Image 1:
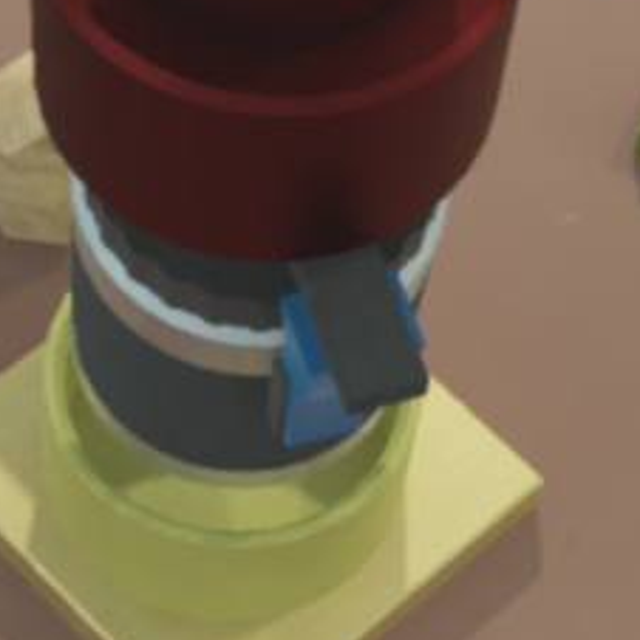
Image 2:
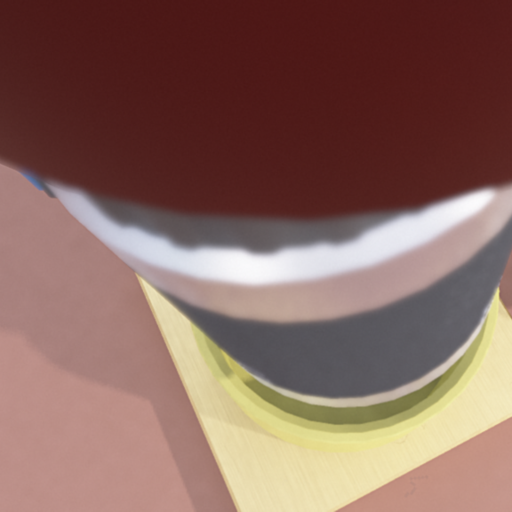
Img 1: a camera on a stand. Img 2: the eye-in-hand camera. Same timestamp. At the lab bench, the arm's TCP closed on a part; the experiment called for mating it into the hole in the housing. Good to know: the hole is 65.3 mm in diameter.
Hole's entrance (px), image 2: (341, 282)
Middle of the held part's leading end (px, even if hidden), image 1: (237, 335)
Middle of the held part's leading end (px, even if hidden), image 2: (345, 261)
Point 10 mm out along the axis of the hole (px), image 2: (343, 268)
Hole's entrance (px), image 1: (233, 374)
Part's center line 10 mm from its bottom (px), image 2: (340, 242)
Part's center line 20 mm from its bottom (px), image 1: (242, 295)
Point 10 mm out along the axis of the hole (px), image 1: (235, 349)
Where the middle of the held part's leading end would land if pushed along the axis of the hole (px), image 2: (342, 282)
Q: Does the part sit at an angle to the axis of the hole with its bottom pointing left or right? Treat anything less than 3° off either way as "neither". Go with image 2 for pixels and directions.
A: Right
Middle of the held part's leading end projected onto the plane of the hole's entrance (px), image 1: (233, 373)
